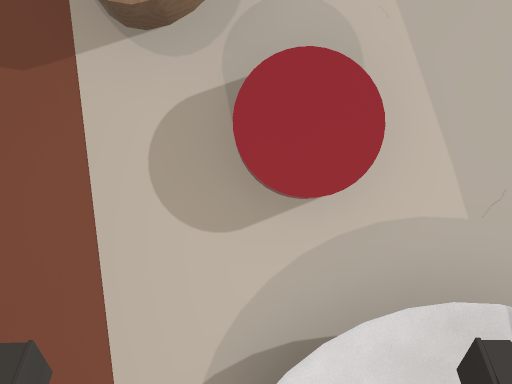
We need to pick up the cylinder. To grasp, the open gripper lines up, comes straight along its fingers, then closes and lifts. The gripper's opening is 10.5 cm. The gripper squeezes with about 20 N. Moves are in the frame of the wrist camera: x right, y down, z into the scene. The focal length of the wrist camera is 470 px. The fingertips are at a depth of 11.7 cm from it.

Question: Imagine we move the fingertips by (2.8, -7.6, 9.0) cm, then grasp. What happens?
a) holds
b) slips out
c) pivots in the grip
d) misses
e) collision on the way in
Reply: a

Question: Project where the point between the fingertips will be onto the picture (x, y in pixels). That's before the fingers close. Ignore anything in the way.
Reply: (317, 110)
